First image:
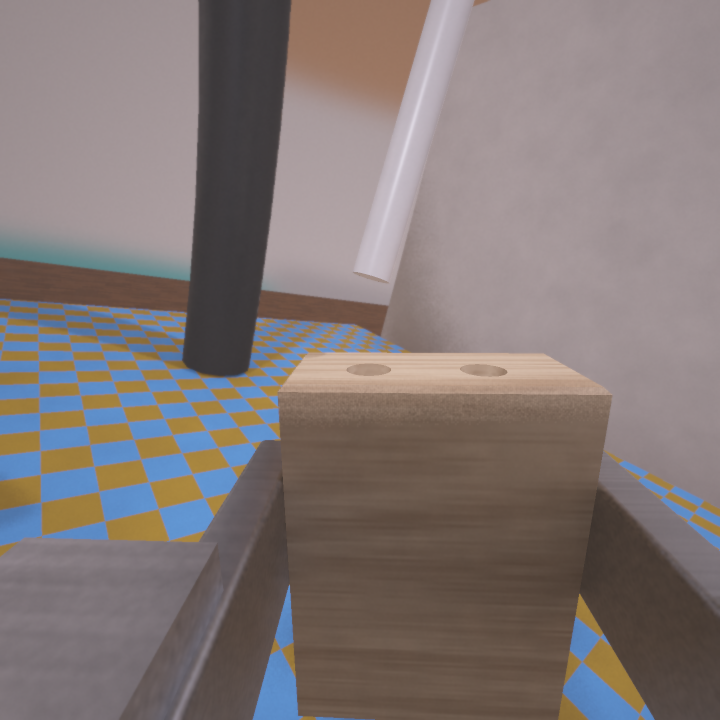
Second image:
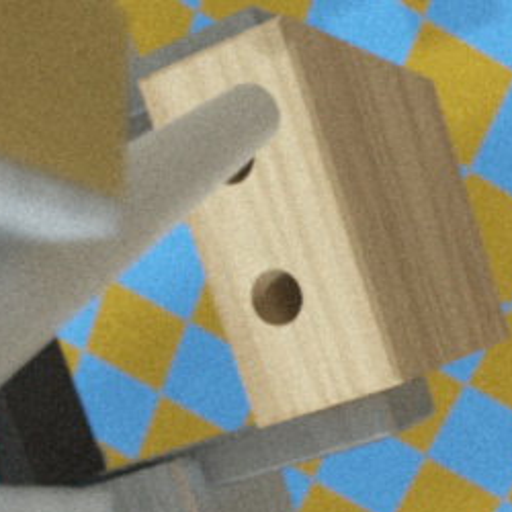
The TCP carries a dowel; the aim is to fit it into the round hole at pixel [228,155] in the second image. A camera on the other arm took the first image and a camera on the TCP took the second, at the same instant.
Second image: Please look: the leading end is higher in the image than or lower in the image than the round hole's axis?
Higher
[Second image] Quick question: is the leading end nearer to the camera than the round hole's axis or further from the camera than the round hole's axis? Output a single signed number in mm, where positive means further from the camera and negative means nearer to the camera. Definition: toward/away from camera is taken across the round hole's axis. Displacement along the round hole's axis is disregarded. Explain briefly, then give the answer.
The second image: leading end at [249, 116], round hole at [228, 155]
The first image: leading end at [371, 277], round hole at [368, 369]
Let g be the gap along the axis, d the offset away from the second image's camera, and s the offset downward in the second image
s ≈ -3.9 mm
In the second image it looks -1.6 mm out along the axis: 0.45 g + 0.89 d + 0.03 s = -1.6
In the first image it looks 13.5 mm out along the axis: 0.96 g - 0.24 d - 0.14 s = 13.5
Solving: g = 11.6 mm, d = -7.5 mm
Final answer: -7.5
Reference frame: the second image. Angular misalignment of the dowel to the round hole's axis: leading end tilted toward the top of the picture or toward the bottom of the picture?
Up
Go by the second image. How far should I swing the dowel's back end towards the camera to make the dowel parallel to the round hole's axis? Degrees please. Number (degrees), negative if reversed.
-16
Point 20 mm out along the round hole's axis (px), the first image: [368, 209]
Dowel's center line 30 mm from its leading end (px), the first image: [433, 67]
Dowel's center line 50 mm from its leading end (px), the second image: [56, 253]
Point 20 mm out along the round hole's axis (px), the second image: [121, 140]
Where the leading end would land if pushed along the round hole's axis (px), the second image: [300, 127]
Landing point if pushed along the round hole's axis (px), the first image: [370, 354]
